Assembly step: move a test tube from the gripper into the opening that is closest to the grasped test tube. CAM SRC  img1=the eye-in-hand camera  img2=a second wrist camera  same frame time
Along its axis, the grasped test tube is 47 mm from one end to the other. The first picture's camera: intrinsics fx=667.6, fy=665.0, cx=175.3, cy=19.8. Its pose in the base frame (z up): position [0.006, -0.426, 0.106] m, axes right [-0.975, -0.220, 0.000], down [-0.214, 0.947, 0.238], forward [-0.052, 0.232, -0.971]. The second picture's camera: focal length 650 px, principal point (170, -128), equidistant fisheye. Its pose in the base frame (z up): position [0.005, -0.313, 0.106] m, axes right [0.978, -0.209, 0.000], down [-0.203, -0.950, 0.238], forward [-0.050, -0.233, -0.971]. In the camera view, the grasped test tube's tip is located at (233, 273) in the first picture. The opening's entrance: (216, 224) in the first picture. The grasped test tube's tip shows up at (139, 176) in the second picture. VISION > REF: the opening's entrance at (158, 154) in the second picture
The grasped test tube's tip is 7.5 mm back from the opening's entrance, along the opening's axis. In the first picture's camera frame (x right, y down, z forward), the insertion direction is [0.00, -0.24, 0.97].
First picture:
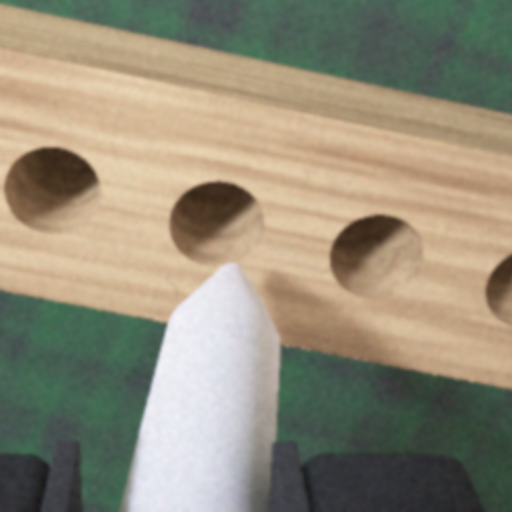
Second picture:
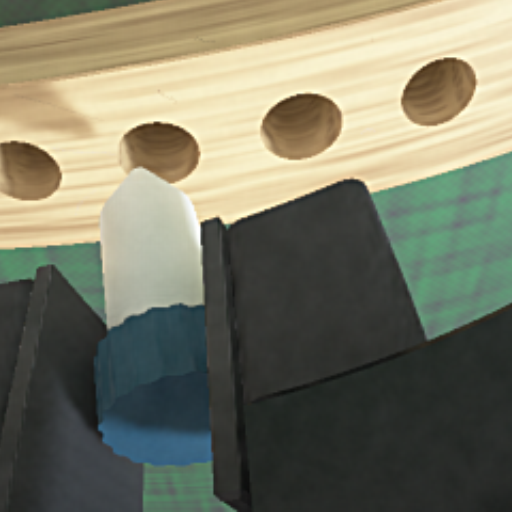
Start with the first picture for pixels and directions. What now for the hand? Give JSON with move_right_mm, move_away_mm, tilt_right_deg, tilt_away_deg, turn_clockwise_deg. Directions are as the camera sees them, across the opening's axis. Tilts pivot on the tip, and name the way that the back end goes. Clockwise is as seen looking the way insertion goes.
{"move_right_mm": -1.4, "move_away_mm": -2.8, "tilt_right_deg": 11, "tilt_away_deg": -3, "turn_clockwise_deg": 0}
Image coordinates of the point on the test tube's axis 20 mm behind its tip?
(213, 402)
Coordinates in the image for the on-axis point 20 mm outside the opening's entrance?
(227, 320)
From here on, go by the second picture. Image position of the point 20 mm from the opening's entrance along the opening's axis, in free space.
(156, 242)
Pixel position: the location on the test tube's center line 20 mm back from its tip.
(154, 257)
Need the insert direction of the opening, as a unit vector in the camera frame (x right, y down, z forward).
[0.00, -0.24, 0.97]
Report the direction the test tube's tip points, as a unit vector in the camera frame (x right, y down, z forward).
[-0.13, -0.09, 0.99]
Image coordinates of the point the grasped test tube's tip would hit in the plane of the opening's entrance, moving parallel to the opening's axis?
(141, 147)
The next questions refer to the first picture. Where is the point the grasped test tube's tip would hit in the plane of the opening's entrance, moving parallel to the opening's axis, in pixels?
(228, 241)
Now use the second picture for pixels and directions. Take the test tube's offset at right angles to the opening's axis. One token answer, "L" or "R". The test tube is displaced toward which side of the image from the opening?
L
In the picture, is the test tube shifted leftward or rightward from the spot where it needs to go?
It's shifted leftward.
